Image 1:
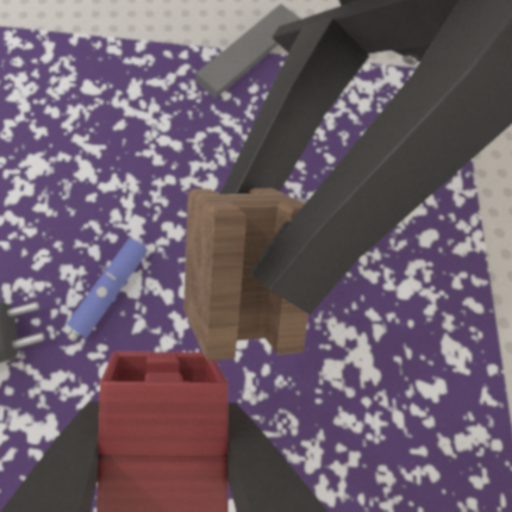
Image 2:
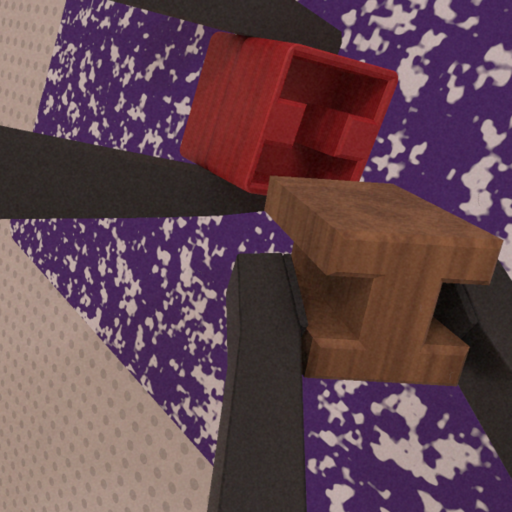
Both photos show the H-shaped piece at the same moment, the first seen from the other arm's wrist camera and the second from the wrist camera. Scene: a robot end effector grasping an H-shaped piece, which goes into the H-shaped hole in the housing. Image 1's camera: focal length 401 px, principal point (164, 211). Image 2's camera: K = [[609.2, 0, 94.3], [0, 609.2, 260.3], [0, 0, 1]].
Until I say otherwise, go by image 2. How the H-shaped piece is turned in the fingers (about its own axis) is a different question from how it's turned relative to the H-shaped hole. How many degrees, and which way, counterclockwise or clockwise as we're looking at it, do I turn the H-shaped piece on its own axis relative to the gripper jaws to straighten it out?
5 degrees counterclockwise
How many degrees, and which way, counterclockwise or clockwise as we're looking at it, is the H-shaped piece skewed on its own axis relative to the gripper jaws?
5 degrees clockwise
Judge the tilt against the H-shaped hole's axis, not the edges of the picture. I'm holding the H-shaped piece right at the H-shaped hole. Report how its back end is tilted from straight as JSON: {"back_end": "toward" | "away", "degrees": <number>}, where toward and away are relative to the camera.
{"back_end": "toward", "degrees": 20}
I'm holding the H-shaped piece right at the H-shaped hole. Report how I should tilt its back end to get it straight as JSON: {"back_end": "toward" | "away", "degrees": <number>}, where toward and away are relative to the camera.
{"back_end": "away", "degrees": 20}
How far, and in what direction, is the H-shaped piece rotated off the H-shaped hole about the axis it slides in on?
9 degrees counterclockwise
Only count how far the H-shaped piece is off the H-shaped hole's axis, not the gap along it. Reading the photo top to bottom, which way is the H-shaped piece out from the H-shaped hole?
Toward the bottom
